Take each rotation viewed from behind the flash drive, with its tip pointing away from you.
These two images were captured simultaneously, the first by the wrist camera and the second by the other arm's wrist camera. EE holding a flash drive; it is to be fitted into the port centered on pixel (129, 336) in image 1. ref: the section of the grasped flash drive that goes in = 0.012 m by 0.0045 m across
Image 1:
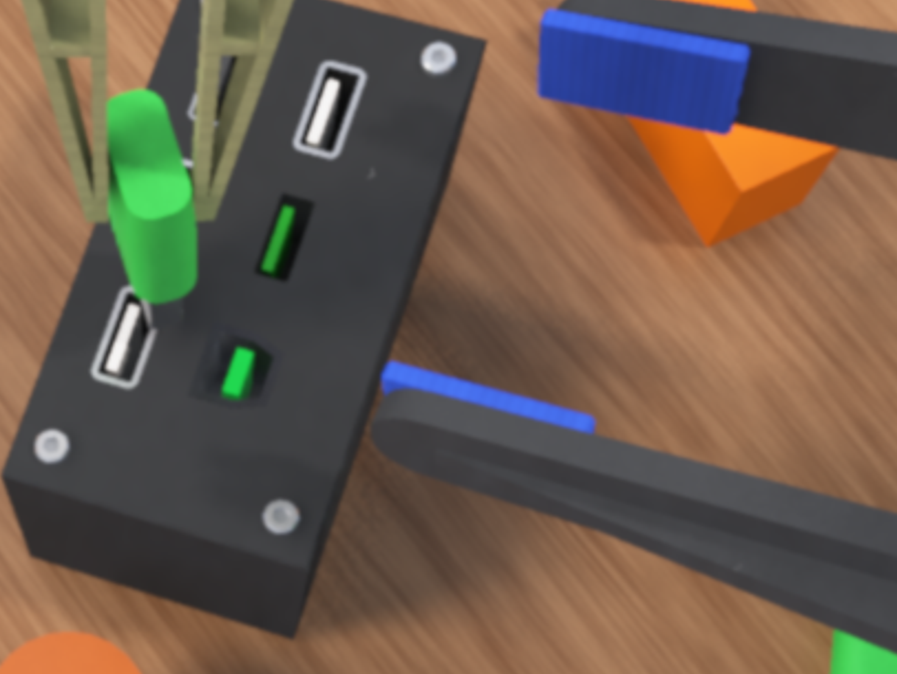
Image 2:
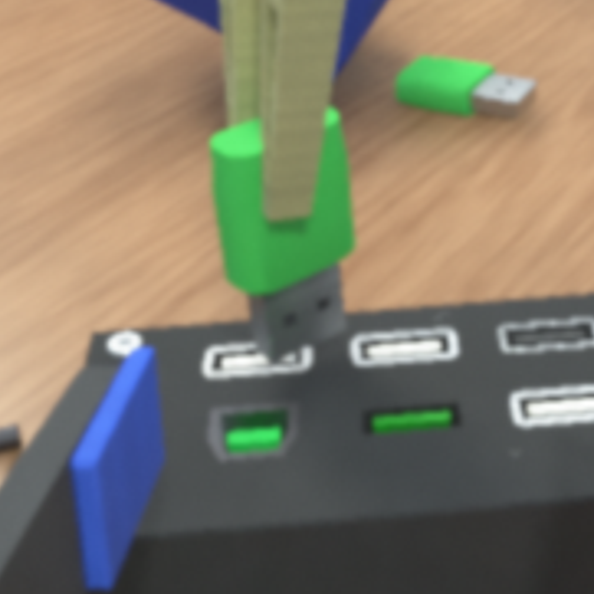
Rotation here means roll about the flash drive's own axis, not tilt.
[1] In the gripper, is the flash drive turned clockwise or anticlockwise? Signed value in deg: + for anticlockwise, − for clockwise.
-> 15
